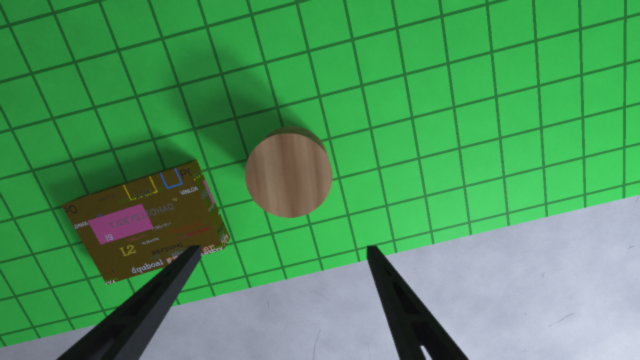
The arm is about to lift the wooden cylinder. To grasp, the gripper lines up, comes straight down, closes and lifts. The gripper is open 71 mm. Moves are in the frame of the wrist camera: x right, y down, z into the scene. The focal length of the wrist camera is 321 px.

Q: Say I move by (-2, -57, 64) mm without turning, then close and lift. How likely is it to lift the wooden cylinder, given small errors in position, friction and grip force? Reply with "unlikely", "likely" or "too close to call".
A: too close to call
